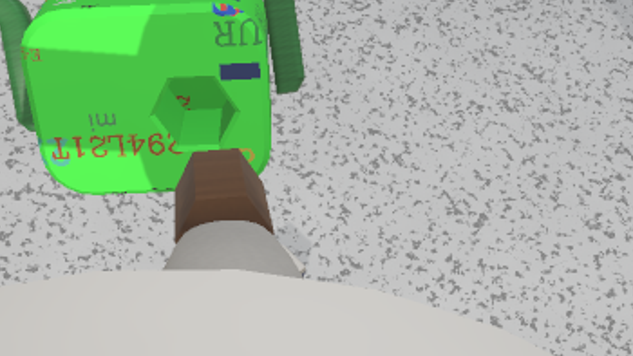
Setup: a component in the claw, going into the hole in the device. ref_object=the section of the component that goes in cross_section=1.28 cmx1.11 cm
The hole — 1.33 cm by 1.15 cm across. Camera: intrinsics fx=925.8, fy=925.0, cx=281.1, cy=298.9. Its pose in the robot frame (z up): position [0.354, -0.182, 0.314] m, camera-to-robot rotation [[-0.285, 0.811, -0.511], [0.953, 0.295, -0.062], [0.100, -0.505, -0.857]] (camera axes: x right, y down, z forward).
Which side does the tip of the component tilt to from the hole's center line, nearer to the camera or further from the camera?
further
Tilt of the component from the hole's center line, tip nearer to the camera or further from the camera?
further
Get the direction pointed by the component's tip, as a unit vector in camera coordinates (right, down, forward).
[-0.10, -0.48, 0.87]
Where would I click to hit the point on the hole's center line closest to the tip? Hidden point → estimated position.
[185, 173]
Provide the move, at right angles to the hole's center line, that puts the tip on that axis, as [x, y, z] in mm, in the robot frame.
[0.7, -4.8, 1.2]
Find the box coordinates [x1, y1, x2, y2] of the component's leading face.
[178, 148, 258, 219]
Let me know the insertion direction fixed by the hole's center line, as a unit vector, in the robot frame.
[-0.88, -0.23, -0.41]
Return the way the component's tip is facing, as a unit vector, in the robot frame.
[-0.81, -0.29, -0.51]
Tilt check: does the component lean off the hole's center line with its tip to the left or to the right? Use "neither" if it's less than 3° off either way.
left
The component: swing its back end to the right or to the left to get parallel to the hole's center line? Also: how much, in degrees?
4° left
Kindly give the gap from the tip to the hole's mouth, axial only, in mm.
20.6
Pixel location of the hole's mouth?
[194, 114]
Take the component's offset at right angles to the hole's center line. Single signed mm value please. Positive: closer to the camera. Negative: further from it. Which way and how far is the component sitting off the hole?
-1.1
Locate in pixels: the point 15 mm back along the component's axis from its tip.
[223, 227]
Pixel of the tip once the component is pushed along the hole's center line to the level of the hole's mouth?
[224, 125]
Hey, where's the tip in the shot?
[218, 184]
